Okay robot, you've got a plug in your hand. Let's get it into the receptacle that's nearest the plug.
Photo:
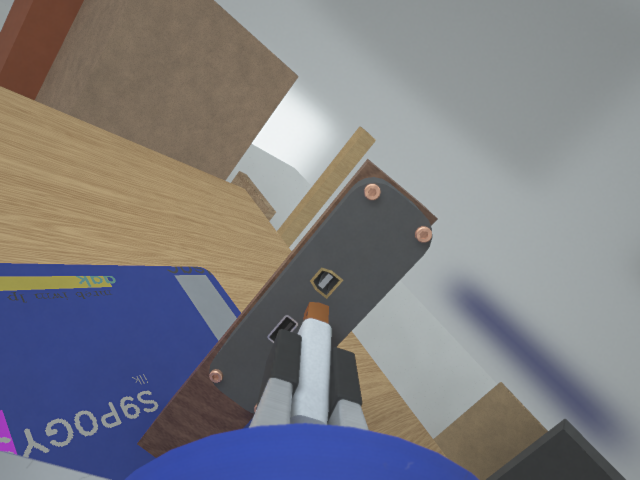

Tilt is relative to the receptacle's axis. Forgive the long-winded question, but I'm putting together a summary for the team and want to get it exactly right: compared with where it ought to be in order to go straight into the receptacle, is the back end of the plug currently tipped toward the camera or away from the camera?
Away
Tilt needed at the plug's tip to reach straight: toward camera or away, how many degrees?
Away, 11°
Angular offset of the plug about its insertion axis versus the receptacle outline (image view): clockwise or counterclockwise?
counterclockwise
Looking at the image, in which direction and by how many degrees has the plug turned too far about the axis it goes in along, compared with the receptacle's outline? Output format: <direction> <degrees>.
counterclockwise 16
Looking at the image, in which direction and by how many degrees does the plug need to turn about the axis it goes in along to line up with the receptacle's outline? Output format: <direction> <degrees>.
clockwise 16
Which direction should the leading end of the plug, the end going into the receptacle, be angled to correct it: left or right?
right
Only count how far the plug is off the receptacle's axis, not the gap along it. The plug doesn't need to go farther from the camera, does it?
No, it doesn't.
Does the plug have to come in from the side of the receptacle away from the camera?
Yes
